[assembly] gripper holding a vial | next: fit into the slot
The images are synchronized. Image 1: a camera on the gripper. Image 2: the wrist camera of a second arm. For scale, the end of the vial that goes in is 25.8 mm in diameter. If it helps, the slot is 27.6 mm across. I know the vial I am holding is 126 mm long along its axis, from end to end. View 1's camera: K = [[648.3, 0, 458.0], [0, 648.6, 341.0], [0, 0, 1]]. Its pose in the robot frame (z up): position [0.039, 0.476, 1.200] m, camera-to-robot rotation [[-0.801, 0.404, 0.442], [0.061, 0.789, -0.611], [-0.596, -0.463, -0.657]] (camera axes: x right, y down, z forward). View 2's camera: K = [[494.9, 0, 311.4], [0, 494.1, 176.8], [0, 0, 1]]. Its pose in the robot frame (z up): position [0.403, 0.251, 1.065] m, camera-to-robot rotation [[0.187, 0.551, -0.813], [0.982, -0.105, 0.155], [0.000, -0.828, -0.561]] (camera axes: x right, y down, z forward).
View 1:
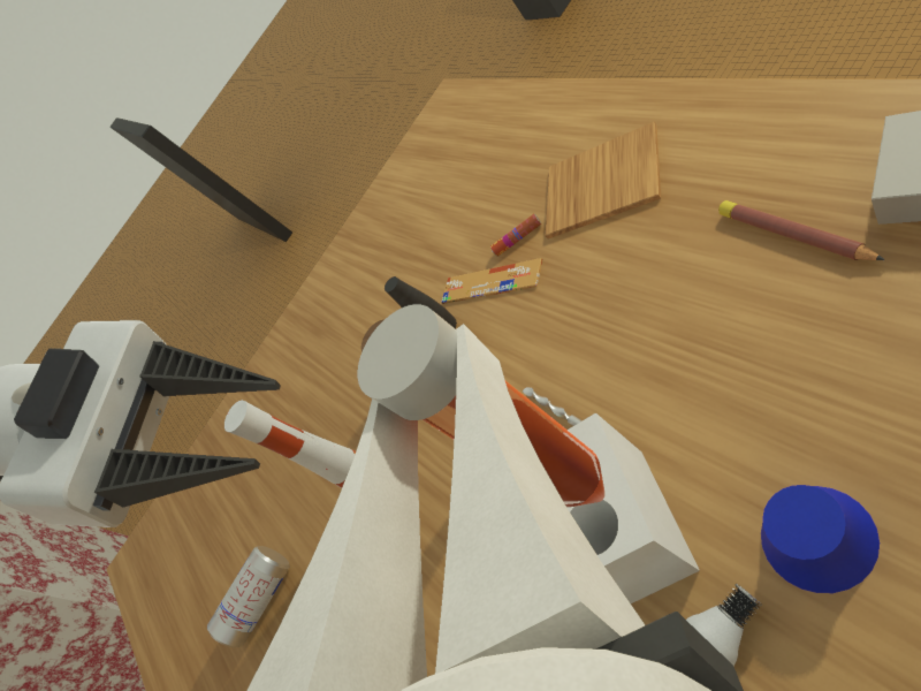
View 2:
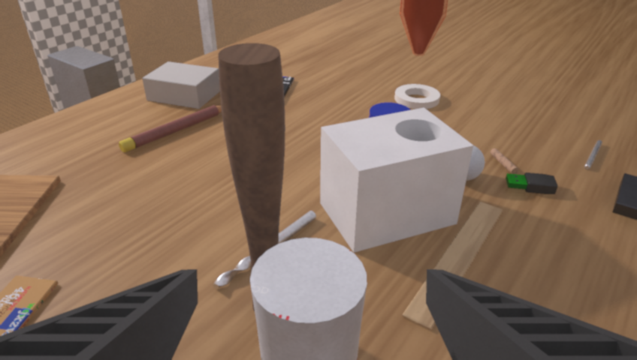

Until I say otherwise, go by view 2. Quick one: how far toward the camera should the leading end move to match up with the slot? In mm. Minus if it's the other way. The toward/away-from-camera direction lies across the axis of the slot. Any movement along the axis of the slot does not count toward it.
22.0
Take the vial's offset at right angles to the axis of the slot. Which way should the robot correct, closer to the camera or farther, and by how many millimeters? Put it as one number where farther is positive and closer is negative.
-22.0 mm
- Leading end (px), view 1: [598, 494]
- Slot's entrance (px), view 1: [591, 526]
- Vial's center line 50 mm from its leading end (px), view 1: [534, 449]
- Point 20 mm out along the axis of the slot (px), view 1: [570, 514]
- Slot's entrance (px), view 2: [418, 129]
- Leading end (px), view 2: [418, 54]
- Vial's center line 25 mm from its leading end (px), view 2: [423, 11]
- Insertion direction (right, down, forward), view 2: [0.00, 0.83, 0.56]
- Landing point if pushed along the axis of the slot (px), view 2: [411, 112]
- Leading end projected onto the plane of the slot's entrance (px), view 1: [636, 520]
